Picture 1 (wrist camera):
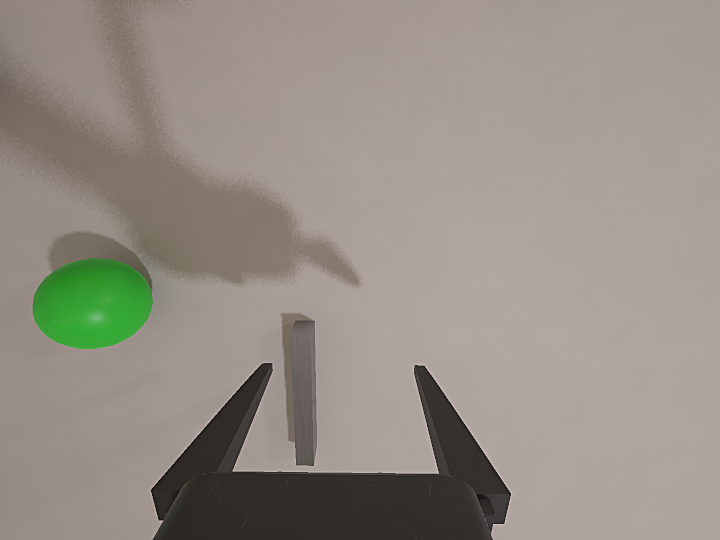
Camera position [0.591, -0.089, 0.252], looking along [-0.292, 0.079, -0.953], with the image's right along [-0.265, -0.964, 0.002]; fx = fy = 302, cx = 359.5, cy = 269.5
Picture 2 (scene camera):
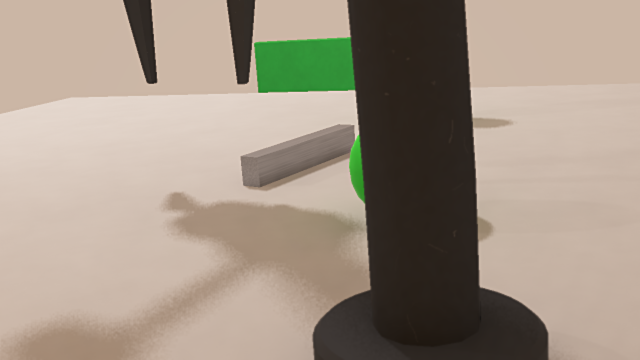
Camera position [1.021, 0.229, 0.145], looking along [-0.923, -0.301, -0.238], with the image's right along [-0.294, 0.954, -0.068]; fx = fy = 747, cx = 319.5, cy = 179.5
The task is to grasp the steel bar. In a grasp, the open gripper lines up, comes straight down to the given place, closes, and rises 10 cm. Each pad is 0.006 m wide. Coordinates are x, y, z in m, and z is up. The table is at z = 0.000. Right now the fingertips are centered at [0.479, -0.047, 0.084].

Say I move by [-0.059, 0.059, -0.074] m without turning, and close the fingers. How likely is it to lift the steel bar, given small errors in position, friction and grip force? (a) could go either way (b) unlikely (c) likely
c

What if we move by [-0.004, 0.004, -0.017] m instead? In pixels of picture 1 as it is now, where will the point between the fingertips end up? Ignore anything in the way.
[340, 359]

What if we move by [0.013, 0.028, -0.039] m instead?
[305, 330]

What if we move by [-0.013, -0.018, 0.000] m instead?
[375, 377]

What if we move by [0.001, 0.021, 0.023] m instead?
[305, 398]
